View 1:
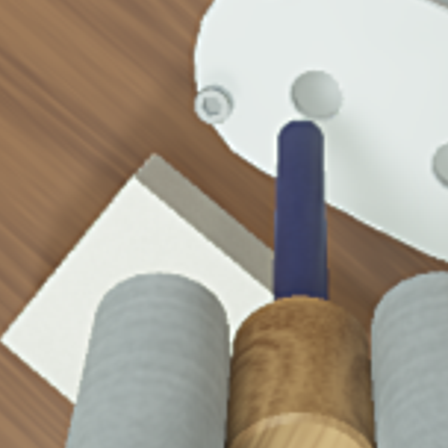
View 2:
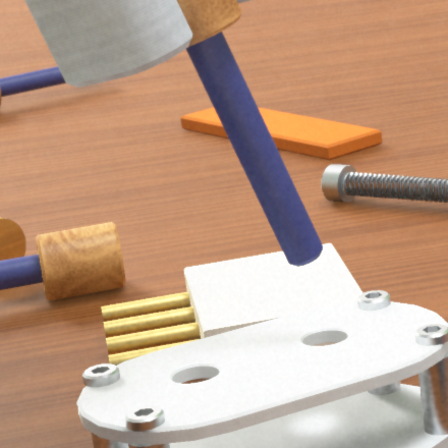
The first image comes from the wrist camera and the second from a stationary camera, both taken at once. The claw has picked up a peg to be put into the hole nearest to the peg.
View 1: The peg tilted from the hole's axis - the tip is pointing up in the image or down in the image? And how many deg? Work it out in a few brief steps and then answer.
Tip at (300, 135)
30 mm back along its center line: (300, 316)
If it were straight, that would be at (228, 252)
The difference has a component of 63.9 px down in the image
At about 10.21 px/mm, that's 63.9 / 10.21 = 6.3 mm
Its tail end leans asin(6.3 / 30) = 12° that way, so its tip points up in the image
So: 12° up
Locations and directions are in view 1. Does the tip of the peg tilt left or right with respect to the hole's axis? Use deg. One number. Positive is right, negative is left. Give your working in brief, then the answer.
Tip at (300, 135)
30 mm back along its center line: (300, 316)
If it were straight, that would be at (228, 252)
The difference has a component of 68.6 px right
At about 10.81 px/mm, that's 68.6 / 10.81 = 6.3 mm
Its tail end leans asin(6.3 / 30) = 12° that way, so its tip points left
So: -12
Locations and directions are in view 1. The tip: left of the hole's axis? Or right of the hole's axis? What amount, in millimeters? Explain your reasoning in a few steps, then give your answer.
Tip at (300, 135), hole at (316, 95)
Gap along the axis ≈ 11.4 mm
Pushed straight in, it lands at (320, 102)
Its miss has a component of 4.9 px right
Scale that way ≈ 8.13 px/mm
Offset = 4.9 / 8.13 = 0.6 mm
So: 0.6 mm right
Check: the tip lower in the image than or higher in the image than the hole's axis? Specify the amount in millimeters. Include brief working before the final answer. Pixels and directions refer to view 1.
Tip at (300, 135), hole at (316, 95)
Gap along the axis ≈ 11.4 mm
Pushed straight in, it lands at (320, 102)
Its miss has a component of 6.1 px down in the image
Scale that way ≈ 7.88 px/mm
Offset = 6.1 / 7.88 = 0.8 mm
So: 0.8 mm lower
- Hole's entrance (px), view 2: (325, 336)
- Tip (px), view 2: (308, 259)
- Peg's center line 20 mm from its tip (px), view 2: (246, 129)
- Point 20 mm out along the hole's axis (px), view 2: (307, 198)
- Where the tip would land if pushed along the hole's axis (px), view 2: (317, 337)
